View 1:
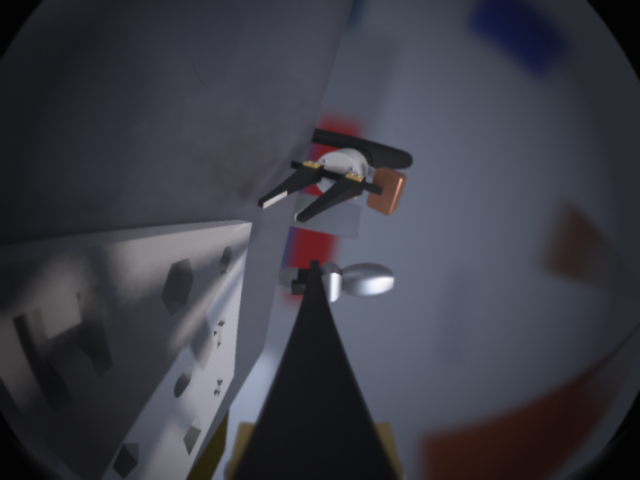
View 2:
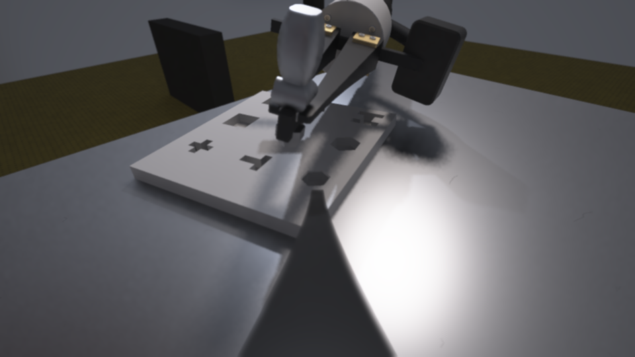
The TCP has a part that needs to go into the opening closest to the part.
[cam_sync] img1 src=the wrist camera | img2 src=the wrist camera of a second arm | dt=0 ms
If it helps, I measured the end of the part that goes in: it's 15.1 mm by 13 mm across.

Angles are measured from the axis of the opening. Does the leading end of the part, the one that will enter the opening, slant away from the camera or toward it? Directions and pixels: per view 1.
away
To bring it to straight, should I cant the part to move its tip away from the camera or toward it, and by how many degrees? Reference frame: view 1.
Tip toward the camera, 4°
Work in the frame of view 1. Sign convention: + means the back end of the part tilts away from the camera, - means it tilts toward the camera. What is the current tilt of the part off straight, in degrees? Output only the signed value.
-4
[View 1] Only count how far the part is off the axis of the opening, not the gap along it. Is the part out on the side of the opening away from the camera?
Yes
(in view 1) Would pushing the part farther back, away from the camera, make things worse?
Yes
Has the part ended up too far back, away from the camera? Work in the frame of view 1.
Yes
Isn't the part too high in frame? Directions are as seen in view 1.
No
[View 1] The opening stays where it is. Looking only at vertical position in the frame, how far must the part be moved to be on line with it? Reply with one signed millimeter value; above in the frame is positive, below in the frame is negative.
+3.7 mm
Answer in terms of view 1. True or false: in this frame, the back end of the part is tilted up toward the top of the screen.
True
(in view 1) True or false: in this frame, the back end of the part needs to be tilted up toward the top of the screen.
False
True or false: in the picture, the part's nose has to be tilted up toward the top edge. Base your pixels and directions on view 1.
True
